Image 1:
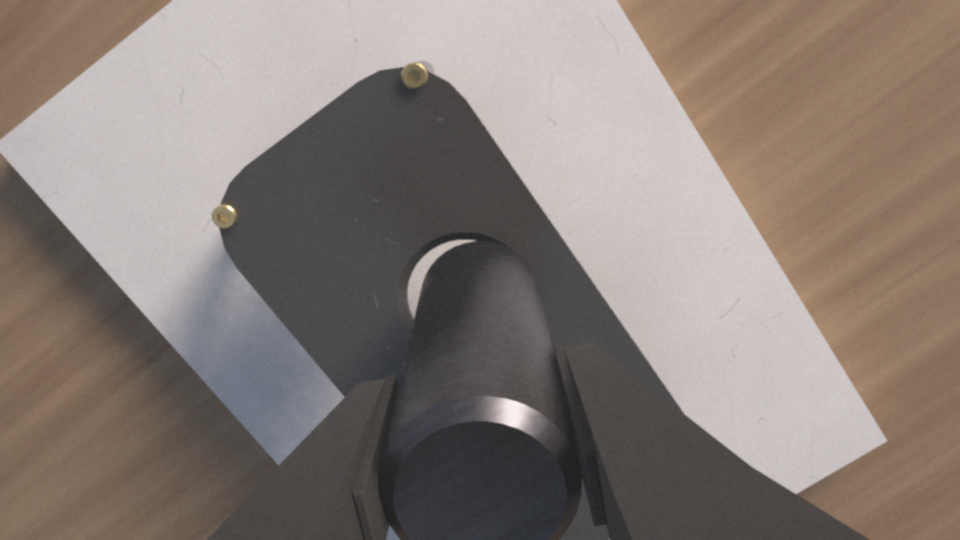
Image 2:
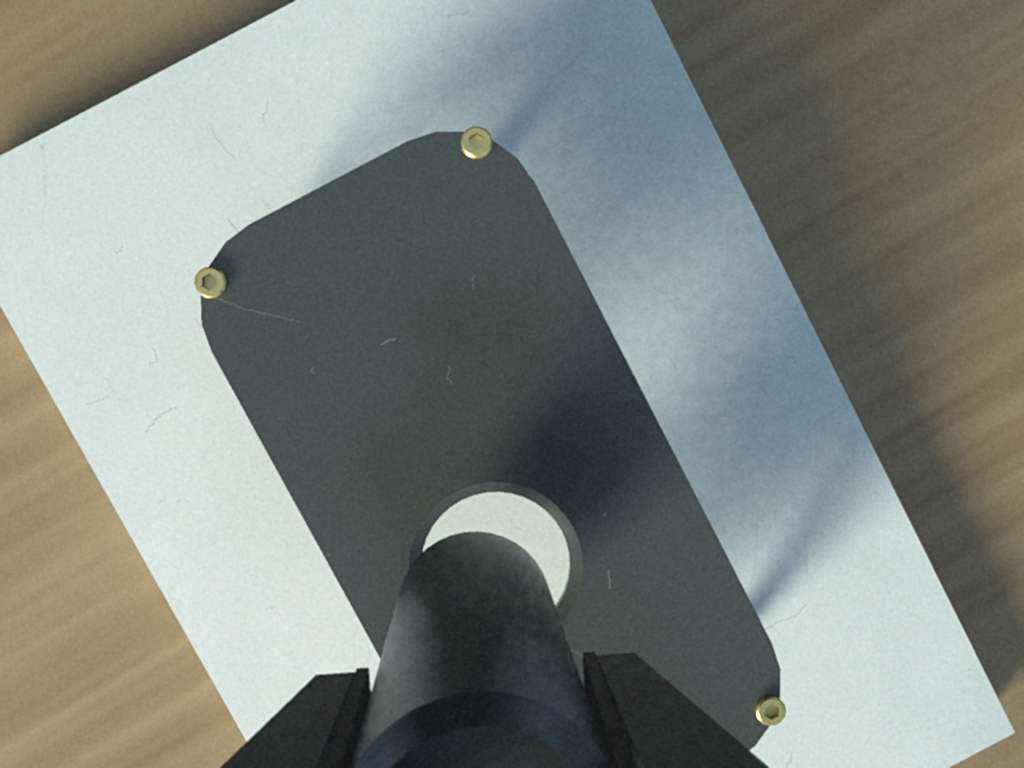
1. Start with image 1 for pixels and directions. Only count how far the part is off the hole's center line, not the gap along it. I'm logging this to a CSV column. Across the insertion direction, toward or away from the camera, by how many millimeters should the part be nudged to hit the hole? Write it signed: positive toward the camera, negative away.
-4
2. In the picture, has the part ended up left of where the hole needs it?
No
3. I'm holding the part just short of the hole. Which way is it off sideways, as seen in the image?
Right.
